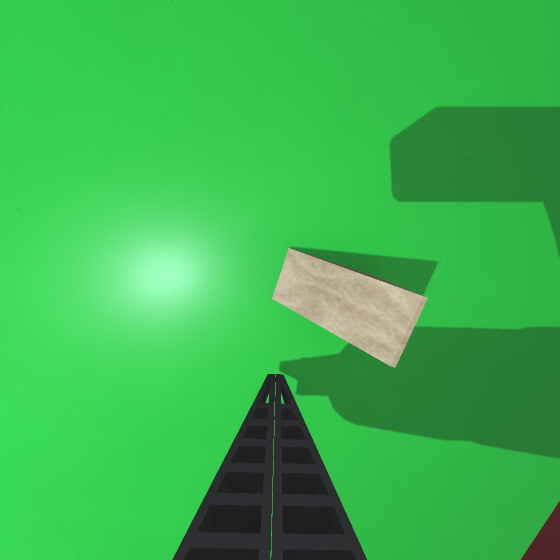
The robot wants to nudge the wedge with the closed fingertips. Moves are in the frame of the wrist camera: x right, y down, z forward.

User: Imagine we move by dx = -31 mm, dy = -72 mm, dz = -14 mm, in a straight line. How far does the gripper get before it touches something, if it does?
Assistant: All the way

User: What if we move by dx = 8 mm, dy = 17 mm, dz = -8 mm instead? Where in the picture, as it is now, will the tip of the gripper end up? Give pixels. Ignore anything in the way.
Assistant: (290, 418)

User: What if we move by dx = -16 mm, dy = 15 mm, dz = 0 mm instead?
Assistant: (246, 405)

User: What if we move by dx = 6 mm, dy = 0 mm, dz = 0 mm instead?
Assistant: (287, 378)

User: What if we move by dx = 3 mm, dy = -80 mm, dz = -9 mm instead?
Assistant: (281, 232)
